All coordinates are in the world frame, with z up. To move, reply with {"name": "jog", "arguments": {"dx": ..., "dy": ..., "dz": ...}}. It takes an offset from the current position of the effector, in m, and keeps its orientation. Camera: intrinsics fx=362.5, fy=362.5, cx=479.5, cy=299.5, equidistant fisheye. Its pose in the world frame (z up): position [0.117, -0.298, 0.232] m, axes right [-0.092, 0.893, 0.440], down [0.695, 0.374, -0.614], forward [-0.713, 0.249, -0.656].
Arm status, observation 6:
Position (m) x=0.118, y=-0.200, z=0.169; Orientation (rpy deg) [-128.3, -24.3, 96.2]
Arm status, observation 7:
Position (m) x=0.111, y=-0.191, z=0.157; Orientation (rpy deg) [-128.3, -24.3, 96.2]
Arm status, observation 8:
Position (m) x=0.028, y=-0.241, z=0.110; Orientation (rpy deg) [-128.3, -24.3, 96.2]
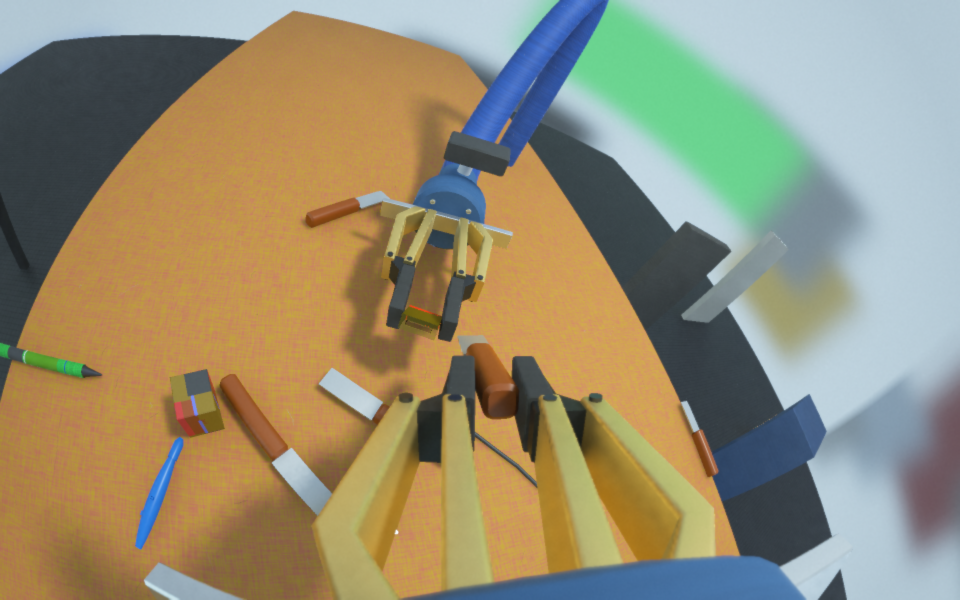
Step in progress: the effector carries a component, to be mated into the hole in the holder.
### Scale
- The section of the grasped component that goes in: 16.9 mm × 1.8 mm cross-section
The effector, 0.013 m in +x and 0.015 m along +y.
{"name": "jog", "arguments": {"dx": 0.013, "dy": 0.015, "dz": 0.000}}

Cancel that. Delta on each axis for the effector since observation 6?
x=-0.090, y=-0.041, z=-0.059

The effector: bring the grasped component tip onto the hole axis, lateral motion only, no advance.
{"name": "jog", "arguments": {"dx": 0.000, "dy": -0.033, "dz": -0.010}}
